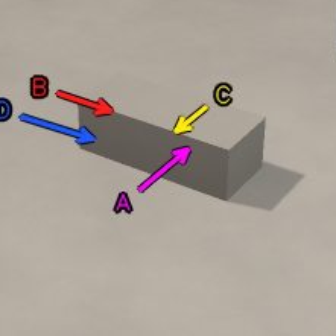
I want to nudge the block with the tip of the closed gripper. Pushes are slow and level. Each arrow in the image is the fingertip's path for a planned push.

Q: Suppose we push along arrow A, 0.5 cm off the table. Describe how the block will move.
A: It slides, and turns counterclockwise by about 25° (seen from above).
